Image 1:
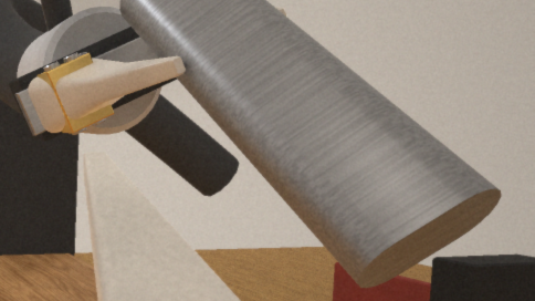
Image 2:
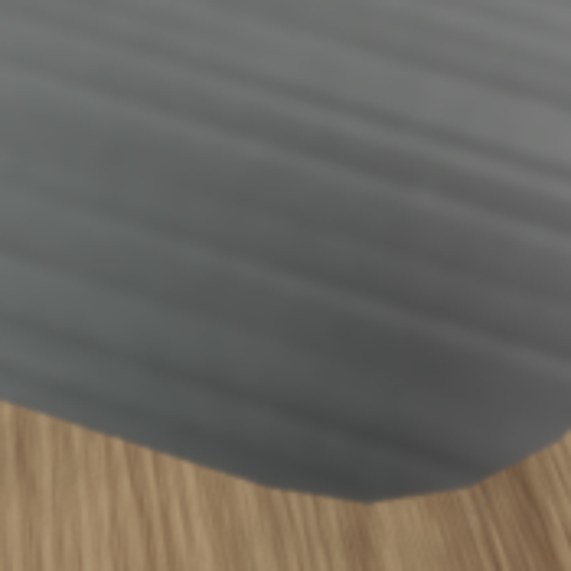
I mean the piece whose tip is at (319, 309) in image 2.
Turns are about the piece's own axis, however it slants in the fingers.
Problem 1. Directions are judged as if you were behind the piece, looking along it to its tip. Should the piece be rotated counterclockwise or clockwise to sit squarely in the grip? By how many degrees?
counterclockwise, 20°
